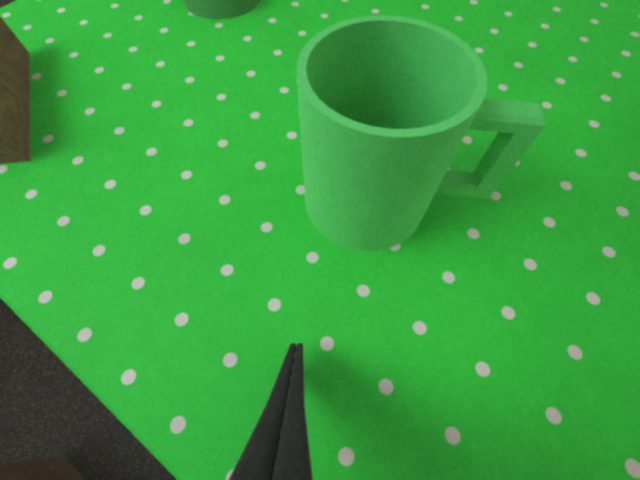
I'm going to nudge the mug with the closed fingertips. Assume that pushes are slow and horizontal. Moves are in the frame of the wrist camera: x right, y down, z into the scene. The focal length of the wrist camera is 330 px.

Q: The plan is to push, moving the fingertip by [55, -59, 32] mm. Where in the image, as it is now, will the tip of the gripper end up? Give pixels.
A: [404, 226]

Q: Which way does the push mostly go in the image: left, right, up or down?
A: up

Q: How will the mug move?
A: It slides, and turns counterclockwise by about 20° (seen from above).

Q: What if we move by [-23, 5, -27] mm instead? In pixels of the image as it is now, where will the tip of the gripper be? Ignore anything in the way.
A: [226, 400]

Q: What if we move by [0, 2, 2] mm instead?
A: [297, 360]
